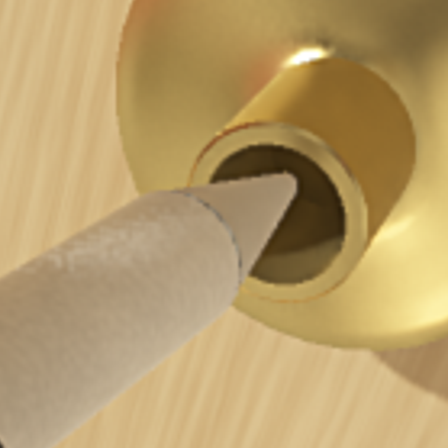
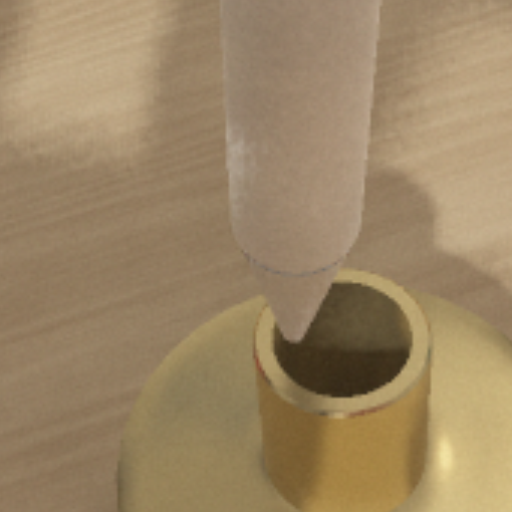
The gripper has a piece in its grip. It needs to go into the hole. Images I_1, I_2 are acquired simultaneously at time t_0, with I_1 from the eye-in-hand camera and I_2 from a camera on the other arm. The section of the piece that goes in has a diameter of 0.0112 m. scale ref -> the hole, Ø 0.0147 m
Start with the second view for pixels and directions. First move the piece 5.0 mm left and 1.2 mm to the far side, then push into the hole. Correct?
Not yet. That move goes the wrong way. Swing the piece's rear end 2 degrees left and 8 degrees to the far side, pivoting on its leading end. Shift the piece 5.0 mm right and 1.2 mm to the far side. Then slide it straight in.
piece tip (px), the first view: (286, 184)
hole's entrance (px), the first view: (275, 216)
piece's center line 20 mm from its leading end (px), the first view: (191, 249)
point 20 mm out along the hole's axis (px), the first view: (210, 296)
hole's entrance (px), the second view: (341, 338)
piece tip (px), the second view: (293, 332)
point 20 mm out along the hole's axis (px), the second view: (338, 218)
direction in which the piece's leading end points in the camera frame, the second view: [0.04, 0.50, 0.86]
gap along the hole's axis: 3.2 mm
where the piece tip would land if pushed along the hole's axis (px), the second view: (294, 349)
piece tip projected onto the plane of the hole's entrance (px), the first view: (295, 173)
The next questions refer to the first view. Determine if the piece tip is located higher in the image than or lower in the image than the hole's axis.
higher
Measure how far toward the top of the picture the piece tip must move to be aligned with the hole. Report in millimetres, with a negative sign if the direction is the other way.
-4.5
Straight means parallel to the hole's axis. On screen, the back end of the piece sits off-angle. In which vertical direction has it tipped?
Up
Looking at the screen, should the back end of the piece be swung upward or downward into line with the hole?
downward
